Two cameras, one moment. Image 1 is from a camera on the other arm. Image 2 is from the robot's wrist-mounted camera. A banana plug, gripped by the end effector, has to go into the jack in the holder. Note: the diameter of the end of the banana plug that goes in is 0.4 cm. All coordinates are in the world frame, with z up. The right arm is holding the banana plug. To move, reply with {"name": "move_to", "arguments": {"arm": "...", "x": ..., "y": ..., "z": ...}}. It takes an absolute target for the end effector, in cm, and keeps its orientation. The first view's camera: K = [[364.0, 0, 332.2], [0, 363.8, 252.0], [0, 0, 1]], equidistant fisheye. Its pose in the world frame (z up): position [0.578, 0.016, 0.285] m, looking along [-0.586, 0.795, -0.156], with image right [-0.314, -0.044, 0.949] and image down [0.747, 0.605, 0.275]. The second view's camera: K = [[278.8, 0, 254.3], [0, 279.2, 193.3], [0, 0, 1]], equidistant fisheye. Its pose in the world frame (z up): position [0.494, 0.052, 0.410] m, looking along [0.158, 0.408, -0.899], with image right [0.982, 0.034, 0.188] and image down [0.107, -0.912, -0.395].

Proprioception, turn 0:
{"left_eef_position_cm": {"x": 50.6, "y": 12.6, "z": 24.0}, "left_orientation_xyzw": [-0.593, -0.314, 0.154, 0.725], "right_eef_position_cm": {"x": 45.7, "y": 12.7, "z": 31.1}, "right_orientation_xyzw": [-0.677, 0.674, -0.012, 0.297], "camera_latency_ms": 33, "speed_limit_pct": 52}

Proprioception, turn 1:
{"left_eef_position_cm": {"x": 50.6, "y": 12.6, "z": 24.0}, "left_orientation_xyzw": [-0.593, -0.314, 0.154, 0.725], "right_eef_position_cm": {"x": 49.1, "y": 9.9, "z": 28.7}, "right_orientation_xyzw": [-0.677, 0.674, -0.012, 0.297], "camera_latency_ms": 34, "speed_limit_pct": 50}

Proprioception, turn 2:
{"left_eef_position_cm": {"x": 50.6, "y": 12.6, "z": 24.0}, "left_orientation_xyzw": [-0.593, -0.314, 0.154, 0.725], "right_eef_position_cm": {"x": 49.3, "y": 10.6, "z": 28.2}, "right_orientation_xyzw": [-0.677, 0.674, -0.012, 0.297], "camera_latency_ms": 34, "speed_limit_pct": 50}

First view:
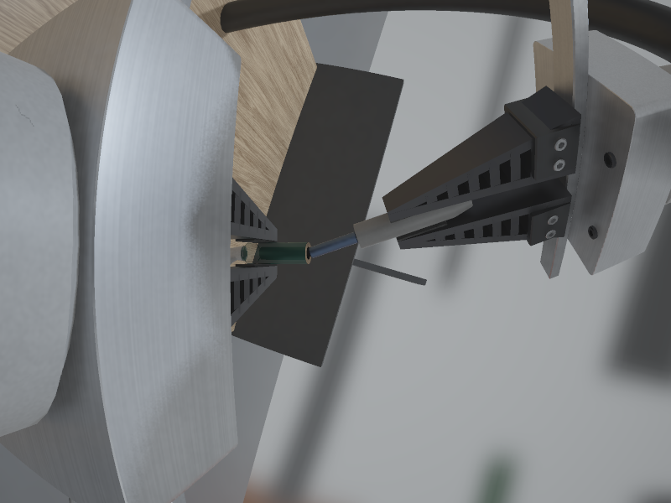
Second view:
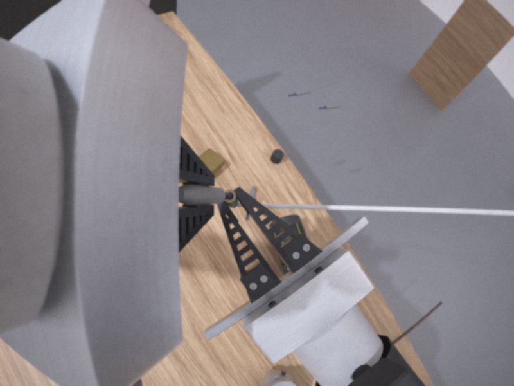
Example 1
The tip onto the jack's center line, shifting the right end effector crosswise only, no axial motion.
{"name": "move_to", "arguments": {"arm": "right", "x": 49.3, "y": 10.6, "z": 28.2}}
